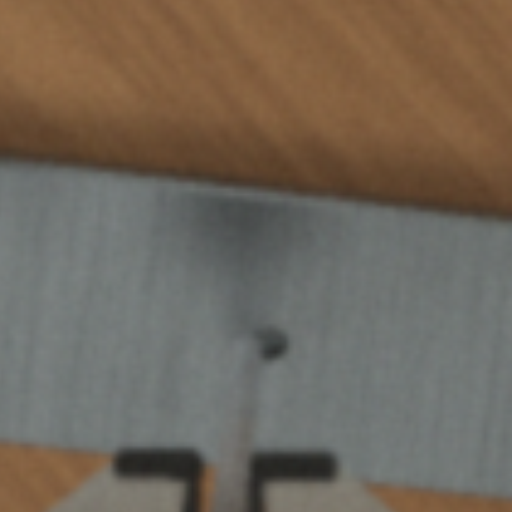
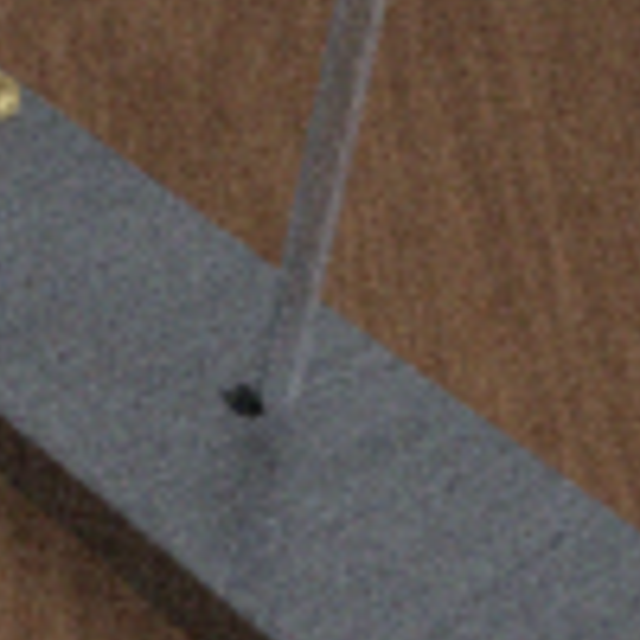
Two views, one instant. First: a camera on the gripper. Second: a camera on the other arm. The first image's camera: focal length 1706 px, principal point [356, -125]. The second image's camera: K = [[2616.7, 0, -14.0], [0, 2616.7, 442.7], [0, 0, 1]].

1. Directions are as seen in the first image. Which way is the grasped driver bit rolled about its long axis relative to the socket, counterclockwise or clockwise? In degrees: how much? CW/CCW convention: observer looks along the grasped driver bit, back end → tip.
Can't tell exactly from this view: probably between 13° clockwise and 24° counterclockwise. I'd look again from closer, or from another side.
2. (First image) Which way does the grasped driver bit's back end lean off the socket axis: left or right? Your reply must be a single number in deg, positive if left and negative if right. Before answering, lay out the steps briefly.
Tip at [246, 349]
30 mm back along its center line: [237, 441]
If it were straight, that would be at [246, 444]
The difference has a component of 8.9 px left
At about 10.0 px/mm, that's 8.9 / 10.0 = 0.9 mm
Its back end leans asin(0.9 / 30) = 2° that way, so its tip points right
Answer: 2
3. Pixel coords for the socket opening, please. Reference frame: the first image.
[270, 343]
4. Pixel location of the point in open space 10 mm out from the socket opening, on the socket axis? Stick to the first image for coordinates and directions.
[271, 371]
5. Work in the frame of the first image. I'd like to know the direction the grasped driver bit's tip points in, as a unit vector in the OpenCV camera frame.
[-0.03, -0.03, 1.00]
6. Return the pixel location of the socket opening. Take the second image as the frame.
[247, 401]
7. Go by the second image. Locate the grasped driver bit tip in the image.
[275, 396]
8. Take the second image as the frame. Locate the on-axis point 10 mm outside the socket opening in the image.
[262, 314]
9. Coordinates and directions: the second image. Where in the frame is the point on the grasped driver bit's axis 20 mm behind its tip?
[314, 218]
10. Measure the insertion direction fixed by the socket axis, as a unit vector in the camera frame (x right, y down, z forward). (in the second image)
[-0.06, 0.72, 0.69]
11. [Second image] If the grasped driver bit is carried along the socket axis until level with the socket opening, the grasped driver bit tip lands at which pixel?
[271, 417]
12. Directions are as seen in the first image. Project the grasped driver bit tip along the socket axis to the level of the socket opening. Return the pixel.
[246, 342]
